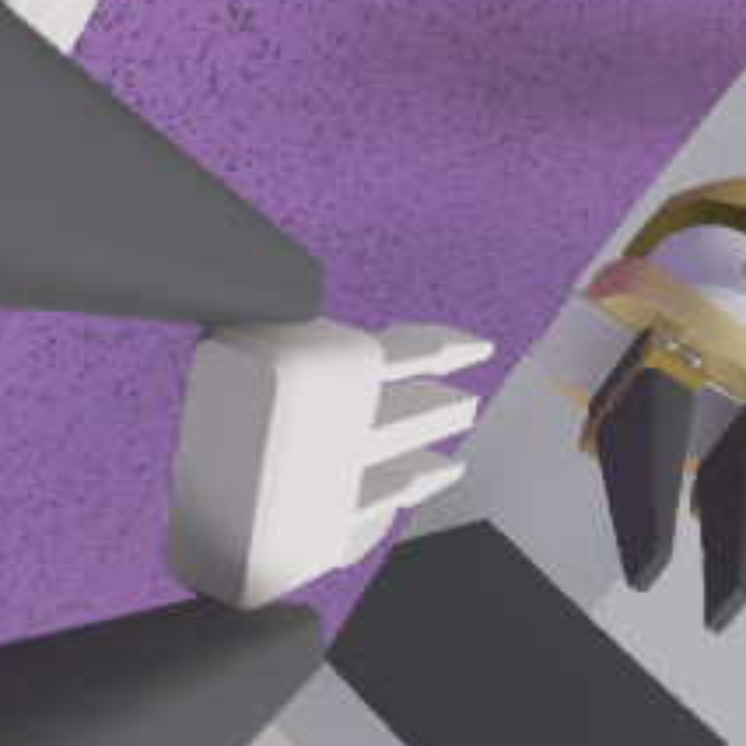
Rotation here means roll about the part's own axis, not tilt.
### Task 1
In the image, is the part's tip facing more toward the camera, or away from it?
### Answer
Away

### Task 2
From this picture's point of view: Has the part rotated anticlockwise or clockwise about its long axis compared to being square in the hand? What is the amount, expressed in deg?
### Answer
17 degrees clockwise
